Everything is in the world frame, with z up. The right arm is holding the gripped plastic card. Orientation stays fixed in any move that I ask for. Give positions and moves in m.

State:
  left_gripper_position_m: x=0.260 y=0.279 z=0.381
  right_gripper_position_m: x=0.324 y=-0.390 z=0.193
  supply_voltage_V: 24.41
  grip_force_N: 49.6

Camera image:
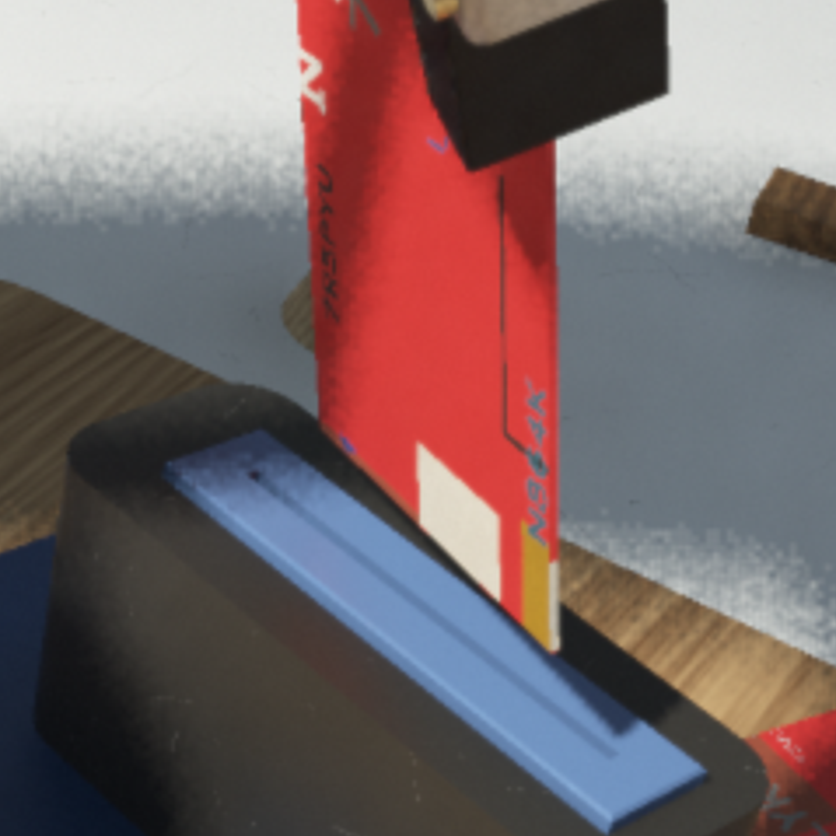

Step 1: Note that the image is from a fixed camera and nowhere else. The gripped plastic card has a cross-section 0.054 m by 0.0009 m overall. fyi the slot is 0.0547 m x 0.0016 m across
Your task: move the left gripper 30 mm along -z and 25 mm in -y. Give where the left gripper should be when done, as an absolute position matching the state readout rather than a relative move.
x=0.260 y=0.254 z=0.351
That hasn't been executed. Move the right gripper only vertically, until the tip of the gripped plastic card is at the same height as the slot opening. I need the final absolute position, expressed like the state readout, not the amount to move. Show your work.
Now at x=0.324 y=-0.390 z=0.193
Move by x=0.000 y=0.000 z=-0.010
x: 0.324 + 0.000 = 0.324
y: -0.390 + 0.000 = -0.390
z: 0.193 - 0.010 = 0.183
Answer: x=0.324 y=-0.390 z=0.183
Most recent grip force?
49.6 N
